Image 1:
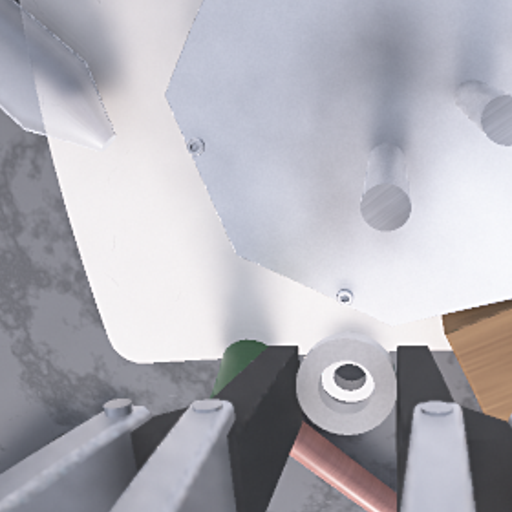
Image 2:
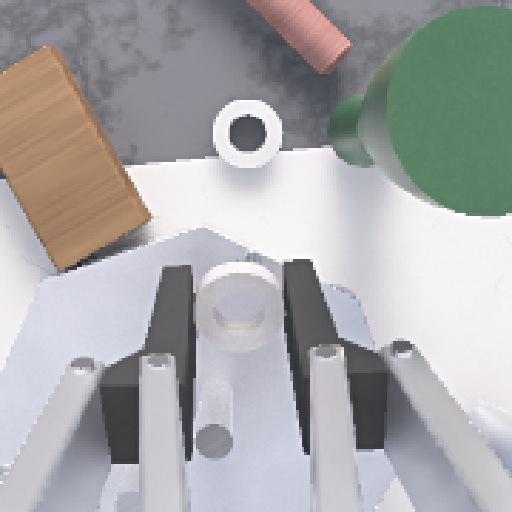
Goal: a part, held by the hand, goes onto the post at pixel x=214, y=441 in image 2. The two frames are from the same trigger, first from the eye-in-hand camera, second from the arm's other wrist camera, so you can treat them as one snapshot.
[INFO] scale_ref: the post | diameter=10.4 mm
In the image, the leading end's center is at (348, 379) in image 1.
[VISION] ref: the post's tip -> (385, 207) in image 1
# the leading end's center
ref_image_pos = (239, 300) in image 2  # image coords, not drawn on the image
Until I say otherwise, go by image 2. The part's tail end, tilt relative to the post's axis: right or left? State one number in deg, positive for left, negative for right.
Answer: -1
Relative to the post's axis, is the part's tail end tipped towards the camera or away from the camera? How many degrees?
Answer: 18° away
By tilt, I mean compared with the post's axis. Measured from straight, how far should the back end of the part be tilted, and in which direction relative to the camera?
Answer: 18°, toward the camera
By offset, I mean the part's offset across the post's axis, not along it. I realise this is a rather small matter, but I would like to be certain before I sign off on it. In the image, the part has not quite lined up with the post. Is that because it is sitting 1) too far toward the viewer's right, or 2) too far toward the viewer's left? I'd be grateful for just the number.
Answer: 1
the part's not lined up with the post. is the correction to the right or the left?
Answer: to the left
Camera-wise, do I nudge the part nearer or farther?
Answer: farther
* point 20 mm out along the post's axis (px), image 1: (385, 242)
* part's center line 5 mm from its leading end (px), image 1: (346, 385)
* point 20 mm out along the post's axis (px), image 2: (212, 469)
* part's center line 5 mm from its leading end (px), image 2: (239, 309)
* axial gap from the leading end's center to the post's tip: 5 mm
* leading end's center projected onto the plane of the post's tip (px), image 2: (239, 297)
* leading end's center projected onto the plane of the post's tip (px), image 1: (349, 367)
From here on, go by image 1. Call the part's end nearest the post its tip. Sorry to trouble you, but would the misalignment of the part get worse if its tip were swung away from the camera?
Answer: Yes
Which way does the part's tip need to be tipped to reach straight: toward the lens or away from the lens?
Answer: Toward the lens, by 18°.
